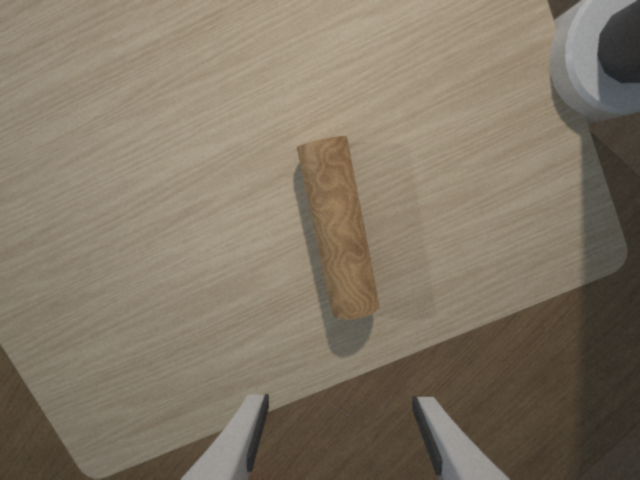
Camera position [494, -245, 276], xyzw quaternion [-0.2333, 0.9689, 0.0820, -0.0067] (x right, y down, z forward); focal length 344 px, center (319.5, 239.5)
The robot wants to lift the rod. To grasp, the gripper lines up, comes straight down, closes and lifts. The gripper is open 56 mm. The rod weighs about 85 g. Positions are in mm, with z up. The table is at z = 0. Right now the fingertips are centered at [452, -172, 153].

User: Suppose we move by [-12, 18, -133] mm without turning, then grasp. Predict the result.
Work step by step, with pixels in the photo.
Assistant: Open fingertips: [302, 320] and [373, 321]
Their height above the table: 20 mm
Way in: clear.
Between the pads: nothing. They close 3 mm to the side of it.
Answer: The fingers miss it, and close on air.

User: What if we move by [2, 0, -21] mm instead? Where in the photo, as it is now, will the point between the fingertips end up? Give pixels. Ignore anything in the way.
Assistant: [334, 370]

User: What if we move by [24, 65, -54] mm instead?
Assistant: [247, 415]

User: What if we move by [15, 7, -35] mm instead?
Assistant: [304, 355]

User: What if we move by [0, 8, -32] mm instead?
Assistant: [330, 373]

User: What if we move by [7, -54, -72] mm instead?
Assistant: [368, 242]

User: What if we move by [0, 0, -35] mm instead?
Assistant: [337, 356]
